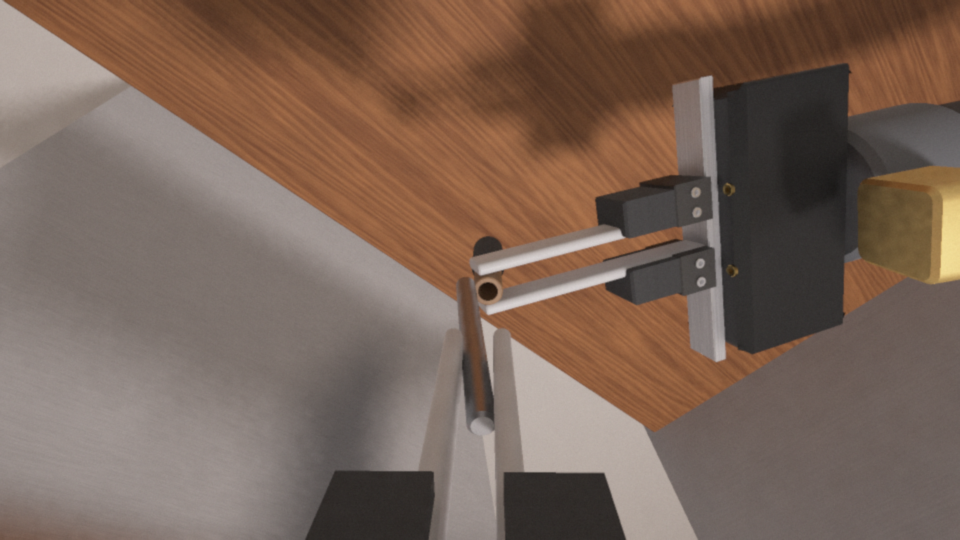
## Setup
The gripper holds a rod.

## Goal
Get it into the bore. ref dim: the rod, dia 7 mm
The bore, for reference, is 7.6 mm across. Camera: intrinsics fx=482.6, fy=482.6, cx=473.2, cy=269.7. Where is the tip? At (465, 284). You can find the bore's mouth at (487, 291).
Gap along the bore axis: 4.7 mm
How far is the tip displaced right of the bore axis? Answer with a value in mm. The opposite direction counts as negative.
-8.4
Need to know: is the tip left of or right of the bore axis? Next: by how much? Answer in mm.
Left, 8.4 mm
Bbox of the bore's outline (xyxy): [477, 282, 498, 300]
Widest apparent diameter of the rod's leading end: 14 px
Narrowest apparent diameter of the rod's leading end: 13 px
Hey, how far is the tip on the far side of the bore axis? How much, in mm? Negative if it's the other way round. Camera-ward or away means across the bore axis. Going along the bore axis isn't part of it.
-4.0
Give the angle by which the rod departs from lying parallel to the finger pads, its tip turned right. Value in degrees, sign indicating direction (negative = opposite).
-5.3
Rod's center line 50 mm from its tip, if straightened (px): (457, 349)
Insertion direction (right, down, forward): [0.03, -0.32, 0.95]
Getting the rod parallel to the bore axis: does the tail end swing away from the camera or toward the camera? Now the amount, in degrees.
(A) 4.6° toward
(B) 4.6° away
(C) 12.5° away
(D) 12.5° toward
A
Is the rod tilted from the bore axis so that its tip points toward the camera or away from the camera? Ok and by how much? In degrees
Toward, 4.6°
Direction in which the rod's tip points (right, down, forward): [-0.07, -0.40, 0.92]
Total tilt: 7.3°
